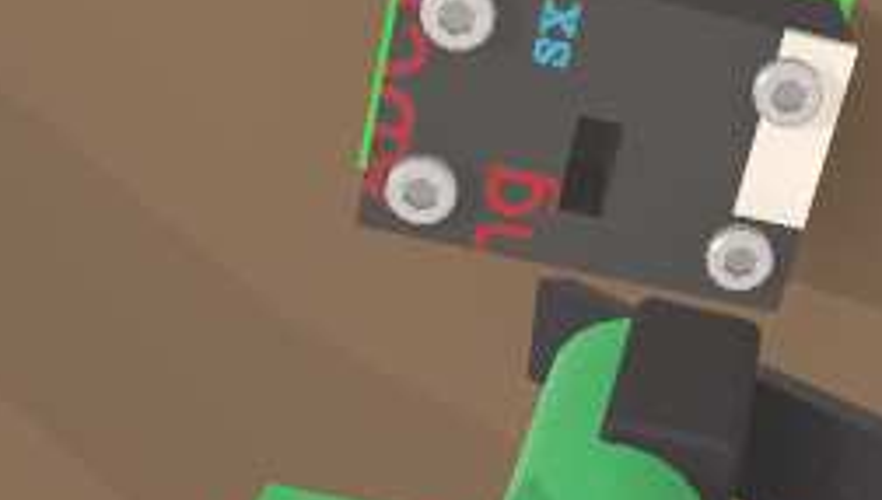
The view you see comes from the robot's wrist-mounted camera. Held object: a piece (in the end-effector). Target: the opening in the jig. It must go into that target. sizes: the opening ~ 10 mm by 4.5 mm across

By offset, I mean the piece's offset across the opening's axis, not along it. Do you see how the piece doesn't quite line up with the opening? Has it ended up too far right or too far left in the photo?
It's ended up too far left.
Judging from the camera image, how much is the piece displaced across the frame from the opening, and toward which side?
2.6 mm toward the left
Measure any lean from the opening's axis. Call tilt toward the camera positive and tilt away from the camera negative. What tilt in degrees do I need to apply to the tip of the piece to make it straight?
+15°
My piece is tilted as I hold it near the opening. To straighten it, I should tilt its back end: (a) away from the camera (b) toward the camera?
a
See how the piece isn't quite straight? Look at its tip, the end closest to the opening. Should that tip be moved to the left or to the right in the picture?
Right
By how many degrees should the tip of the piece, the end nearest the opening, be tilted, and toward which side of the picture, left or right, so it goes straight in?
26° to the right
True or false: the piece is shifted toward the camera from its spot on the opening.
False
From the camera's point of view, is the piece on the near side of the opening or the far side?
The far side.
